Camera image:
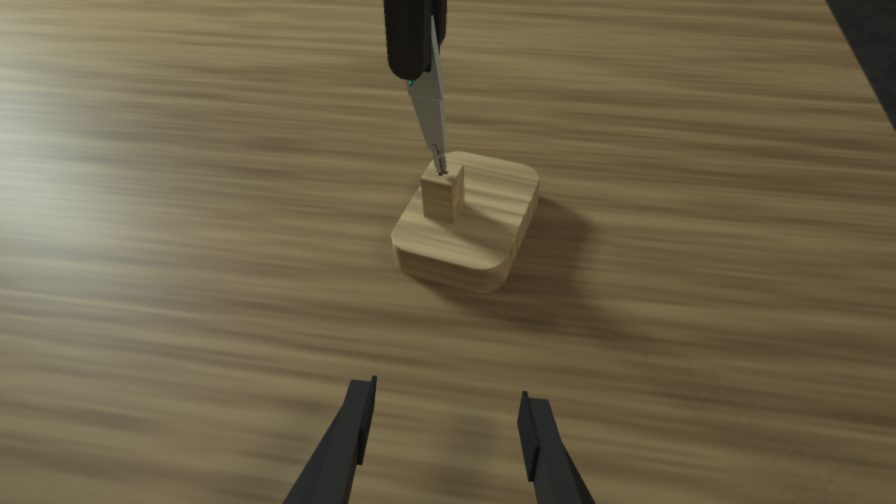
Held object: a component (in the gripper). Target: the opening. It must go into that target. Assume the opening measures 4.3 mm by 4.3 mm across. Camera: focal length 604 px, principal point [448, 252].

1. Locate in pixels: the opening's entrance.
[442, 171]
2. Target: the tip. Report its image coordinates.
[441, 169]
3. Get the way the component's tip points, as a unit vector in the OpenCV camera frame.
[0.11, 0.50, 0.86]
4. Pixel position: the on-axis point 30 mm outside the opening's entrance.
[437, 94]
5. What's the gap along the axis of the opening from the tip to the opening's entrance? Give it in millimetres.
2.0 mm
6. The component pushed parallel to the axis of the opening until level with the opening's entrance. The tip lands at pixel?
[441, 173]
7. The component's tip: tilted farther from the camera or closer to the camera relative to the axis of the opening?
farther
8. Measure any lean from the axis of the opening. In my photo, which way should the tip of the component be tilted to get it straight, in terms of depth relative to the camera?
Toward the camera
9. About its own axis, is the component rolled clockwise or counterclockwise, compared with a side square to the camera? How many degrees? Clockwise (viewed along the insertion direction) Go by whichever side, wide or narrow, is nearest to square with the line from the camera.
Hard to tell from this view: somewhere between 40° clockwise and 7° clockwise. I'd look again from closer, or from another side.
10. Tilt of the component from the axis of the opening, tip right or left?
right
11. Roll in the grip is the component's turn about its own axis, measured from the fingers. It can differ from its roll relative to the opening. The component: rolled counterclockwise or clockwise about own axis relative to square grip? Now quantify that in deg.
Unclear from this view: somewhere between 13° clockwise and 20° counterclockwise. I'd look again from closer, or from another side.
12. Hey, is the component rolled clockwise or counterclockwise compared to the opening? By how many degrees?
Unclear from this view: probably between 11° clockwise and 22° counterclockwise. A closer look or another angle would help.
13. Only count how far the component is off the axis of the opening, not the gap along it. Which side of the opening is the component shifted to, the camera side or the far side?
The camera side, 1.0 mm.
